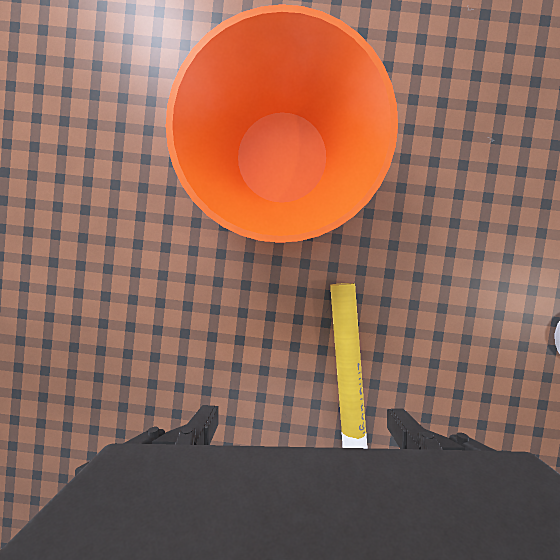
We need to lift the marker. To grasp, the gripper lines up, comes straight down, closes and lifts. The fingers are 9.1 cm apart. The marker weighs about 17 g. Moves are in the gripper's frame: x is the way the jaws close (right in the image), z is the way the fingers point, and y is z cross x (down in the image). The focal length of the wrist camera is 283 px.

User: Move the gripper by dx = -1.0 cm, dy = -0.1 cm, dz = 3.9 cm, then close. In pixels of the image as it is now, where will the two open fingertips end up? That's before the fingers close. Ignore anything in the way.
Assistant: (217, 383) and (351, 385)

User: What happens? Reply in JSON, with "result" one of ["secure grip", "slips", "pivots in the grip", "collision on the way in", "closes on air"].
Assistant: {"result": "collision on the way in"}
